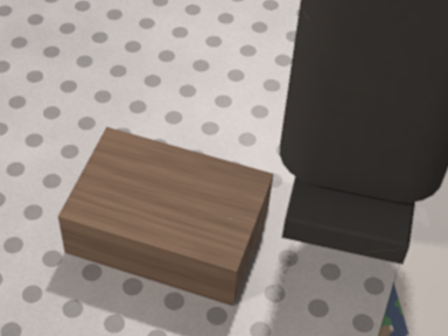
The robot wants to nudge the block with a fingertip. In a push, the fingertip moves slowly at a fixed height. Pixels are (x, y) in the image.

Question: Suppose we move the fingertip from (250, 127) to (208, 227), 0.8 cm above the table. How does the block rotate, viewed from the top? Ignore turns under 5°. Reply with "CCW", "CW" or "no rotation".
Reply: CW
